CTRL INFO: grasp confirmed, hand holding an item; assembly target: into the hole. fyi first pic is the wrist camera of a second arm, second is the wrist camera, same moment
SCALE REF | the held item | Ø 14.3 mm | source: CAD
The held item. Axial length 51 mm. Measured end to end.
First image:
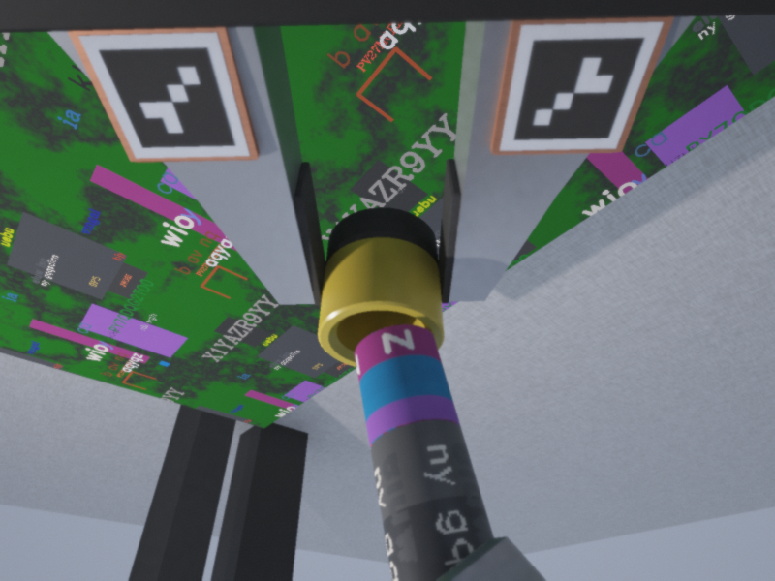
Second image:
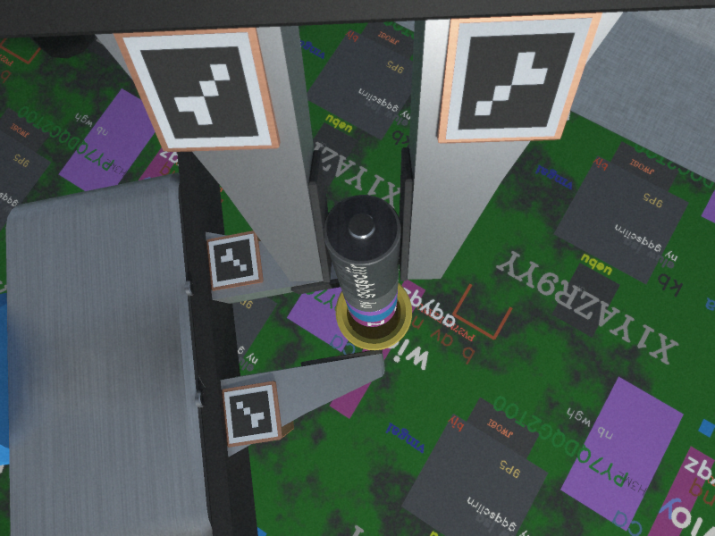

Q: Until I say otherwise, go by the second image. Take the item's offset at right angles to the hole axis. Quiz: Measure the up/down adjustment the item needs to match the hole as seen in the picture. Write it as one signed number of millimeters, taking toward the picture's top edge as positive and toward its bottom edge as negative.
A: -2.3 mm
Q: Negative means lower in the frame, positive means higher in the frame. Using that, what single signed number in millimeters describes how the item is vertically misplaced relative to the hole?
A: +2.3 mm
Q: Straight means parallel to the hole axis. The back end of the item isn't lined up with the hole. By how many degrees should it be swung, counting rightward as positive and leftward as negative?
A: +2°
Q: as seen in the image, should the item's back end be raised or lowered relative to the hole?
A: it should be lowered.
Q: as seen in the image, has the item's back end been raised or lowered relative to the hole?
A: it's been raised.
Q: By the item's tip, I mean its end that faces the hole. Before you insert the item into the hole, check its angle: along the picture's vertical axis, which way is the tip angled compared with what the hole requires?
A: Down
